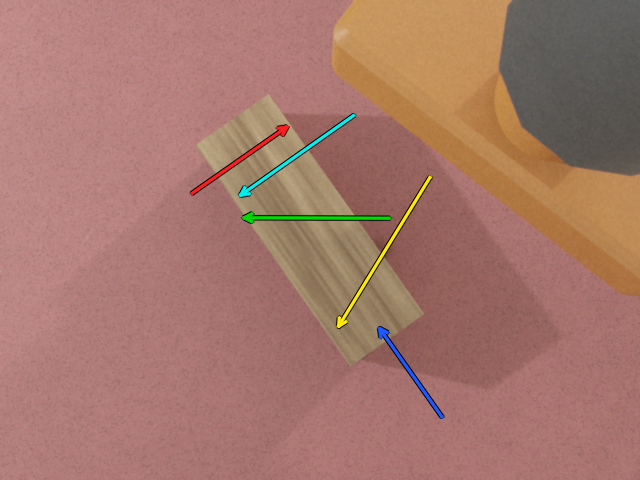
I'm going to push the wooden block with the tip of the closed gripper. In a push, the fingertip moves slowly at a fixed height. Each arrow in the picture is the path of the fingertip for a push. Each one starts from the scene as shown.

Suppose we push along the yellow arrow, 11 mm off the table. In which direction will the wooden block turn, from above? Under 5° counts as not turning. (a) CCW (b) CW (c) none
b

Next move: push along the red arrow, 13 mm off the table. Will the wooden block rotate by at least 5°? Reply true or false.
true

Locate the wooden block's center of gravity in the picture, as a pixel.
(309, 231)
